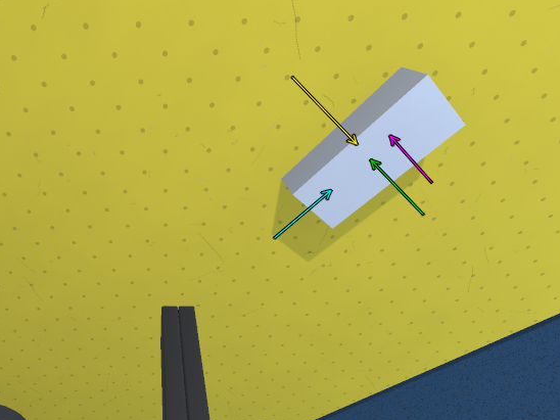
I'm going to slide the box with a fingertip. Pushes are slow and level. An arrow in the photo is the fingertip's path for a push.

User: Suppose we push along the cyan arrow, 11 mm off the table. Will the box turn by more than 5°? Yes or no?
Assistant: No
